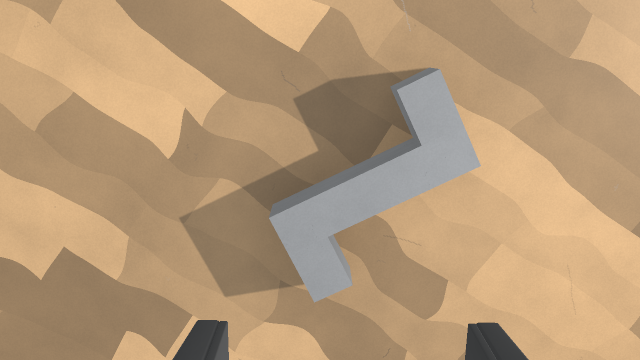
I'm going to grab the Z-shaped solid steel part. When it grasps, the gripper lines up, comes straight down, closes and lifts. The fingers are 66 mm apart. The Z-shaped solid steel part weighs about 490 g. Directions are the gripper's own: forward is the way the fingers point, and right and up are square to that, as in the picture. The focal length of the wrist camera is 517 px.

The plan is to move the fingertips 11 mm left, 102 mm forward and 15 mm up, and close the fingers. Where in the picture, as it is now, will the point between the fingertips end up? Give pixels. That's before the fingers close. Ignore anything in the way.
(311, 201)

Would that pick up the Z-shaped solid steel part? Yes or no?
No
